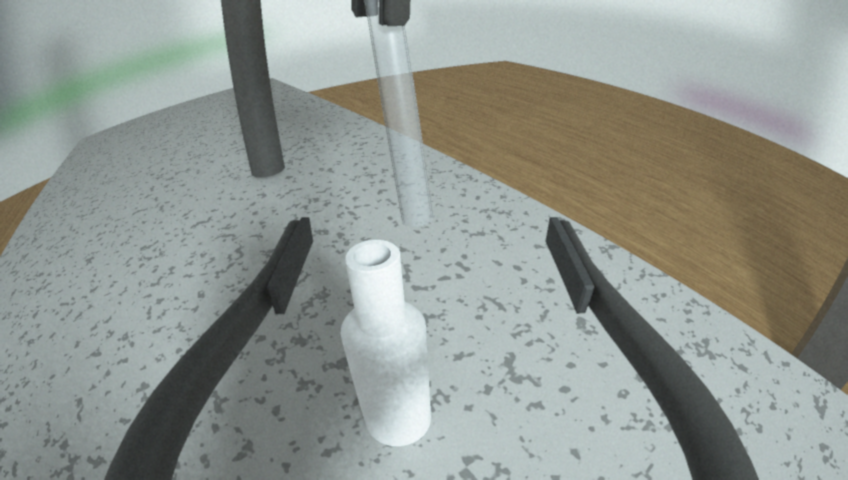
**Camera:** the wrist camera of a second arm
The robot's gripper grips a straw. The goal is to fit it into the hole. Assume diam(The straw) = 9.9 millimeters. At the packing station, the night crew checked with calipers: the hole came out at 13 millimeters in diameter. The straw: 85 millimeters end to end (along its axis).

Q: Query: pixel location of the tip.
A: (417, 219)

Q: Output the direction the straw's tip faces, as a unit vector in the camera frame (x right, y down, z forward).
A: [0.14, 0.89, 0.44]

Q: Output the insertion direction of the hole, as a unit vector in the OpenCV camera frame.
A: [0.04, 0.83, 0.55]

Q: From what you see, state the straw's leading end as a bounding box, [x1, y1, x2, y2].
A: [402, 213, 433, 226]

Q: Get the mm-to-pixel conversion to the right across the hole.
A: 2.9

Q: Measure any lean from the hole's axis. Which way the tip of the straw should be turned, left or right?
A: It should be turned to the left.

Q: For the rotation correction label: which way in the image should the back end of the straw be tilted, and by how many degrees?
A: Right, 4.9°

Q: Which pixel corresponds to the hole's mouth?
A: (372, 254)

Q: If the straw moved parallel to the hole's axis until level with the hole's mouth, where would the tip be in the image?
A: (419, 256)

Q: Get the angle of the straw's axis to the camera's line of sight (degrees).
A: 67.1°

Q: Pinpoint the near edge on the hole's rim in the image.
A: (372, 266)

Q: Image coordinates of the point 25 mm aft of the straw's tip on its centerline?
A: (405, 142)

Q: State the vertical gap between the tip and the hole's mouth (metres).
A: 0.0142 m

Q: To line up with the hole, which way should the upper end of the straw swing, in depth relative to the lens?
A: Toward the lens

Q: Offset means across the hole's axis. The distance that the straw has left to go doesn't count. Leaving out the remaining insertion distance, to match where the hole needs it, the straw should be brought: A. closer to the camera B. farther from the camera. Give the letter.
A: B

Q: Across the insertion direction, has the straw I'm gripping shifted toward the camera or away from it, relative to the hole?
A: It has shifted toward the camera.

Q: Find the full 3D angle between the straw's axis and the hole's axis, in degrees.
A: 9.5°
